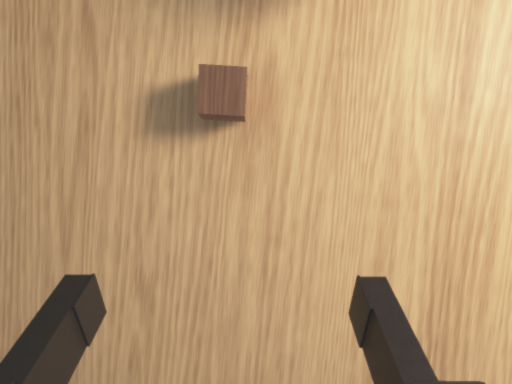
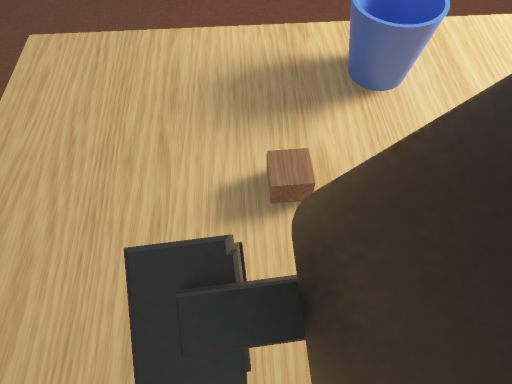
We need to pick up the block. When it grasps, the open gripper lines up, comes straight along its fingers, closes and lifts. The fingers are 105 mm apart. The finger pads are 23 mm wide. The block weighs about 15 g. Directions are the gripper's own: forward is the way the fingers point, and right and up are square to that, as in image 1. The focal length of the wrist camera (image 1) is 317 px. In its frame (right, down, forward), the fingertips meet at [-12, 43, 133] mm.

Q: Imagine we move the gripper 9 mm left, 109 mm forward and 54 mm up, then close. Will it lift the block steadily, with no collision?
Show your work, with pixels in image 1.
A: Open fingertips: [140, 100] and [305, 102]
Their height above the table: 34 mm
Way in: clear.
Between the pads: nothing. They close 5 mm short of it.
Answer: No.

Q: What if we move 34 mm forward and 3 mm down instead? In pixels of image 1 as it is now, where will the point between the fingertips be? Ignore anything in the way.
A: [232, 248]

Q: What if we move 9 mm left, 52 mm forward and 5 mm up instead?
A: [216, 215]

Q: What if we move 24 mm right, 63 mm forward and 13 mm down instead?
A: [274, 230]

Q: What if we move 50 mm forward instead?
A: [234, 225]
